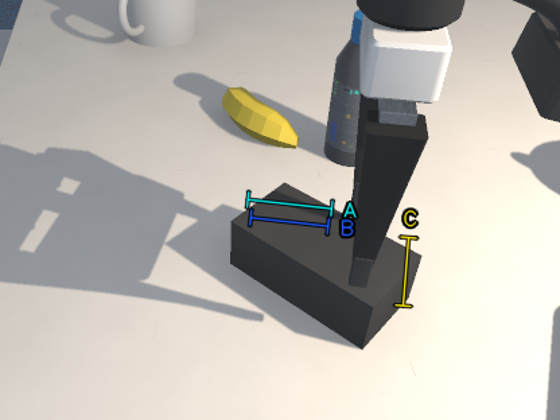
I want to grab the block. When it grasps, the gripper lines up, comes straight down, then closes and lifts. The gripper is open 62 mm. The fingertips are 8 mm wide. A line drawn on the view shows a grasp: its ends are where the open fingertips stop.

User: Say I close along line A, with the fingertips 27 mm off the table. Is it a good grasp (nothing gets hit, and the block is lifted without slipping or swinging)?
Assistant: No
